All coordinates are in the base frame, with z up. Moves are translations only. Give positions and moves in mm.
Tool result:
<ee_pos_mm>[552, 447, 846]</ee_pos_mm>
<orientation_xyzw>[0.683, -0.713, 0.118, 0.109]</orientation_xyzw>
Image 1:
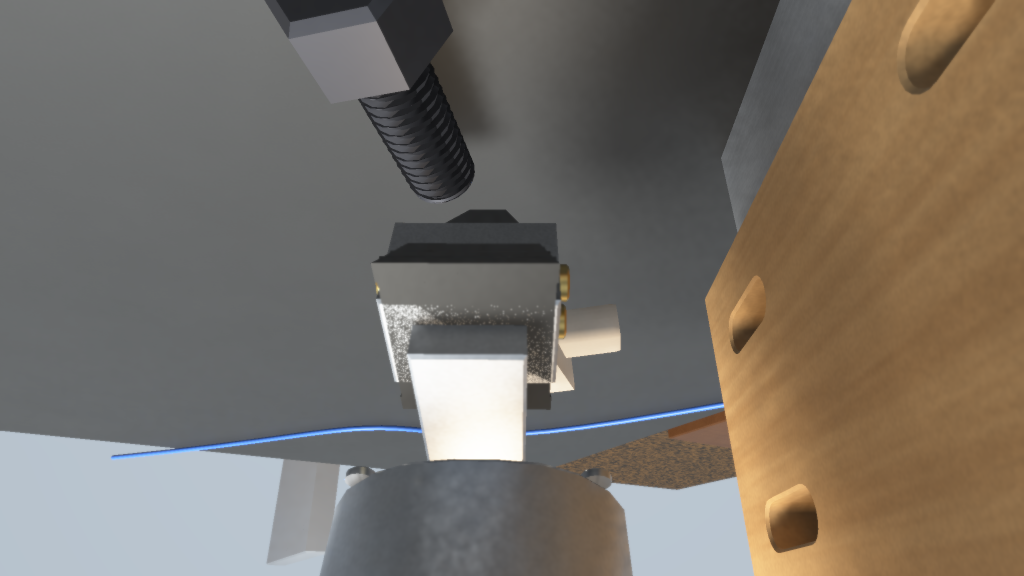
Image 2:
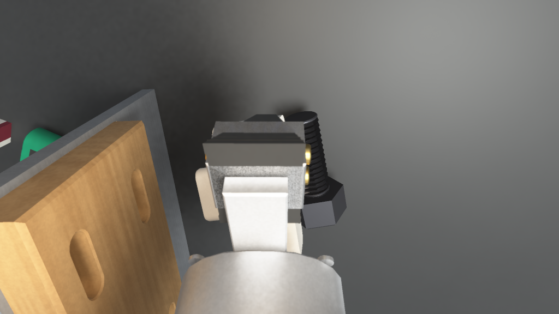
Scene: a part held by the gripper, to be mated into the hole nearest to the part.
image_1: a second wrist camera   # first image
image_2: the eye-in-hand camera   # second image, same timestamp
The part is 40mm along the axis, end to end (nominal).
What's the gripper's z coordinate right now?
846 mm
